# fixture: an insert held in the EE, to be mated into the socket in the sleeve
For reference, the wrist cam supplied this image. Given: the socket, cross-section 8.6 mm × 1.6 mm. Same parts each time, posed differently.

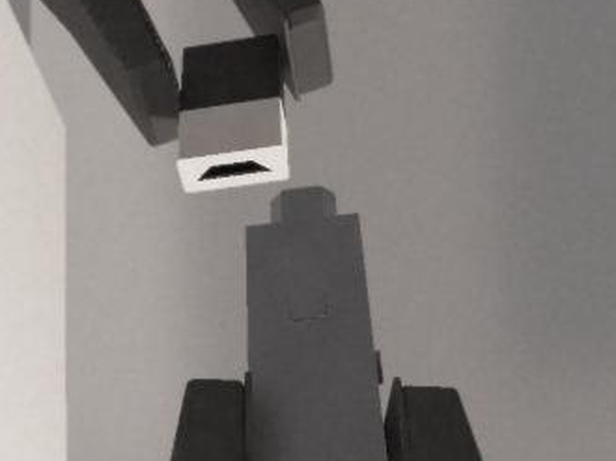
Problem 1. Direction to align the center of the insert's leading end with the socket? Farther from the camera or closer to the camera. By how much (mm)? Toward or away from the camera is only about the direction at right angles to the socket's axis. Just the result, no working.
4.4 mm farther
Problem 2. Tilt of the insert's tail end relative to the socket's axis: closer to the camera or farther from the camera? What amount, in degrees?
0°
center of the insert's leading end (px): (301, 191)
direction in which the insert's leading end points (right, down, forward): [0.01, -0.75, 0.66]

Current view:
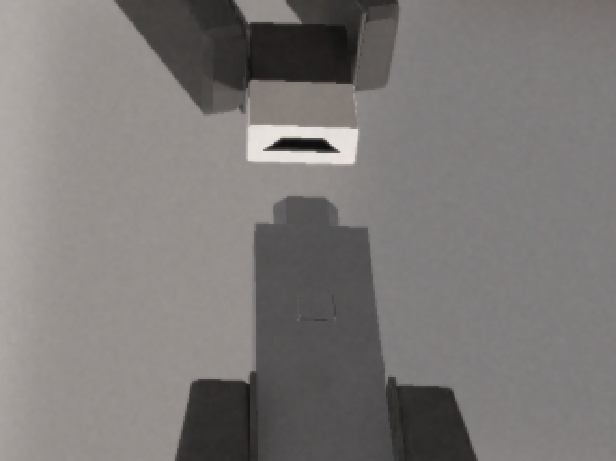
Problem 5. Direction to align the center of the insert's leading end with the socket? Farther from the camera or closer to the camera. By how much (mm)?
0.0 mm
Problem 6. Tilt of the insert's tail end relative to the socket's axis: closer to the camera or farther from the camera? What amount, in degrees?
0°
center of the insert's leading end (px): (305, 200)
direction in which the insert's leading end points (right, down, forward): [0.02, -0.72, 0.69]

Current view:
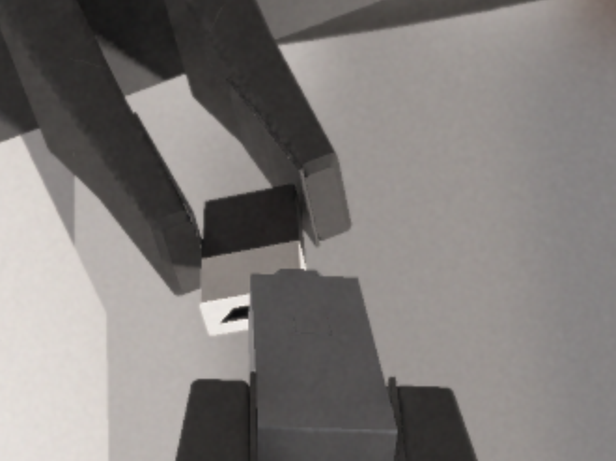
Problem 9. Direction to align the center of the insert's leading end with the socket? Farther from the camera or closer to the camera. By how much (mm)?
5.8 mm farther
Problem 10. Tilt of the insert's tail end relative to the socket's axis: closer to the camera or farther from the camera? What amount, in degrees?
12° closer
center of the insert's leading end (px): (297, 273)
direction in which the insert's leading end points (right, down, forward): [0.01, -0.46, 0.89]
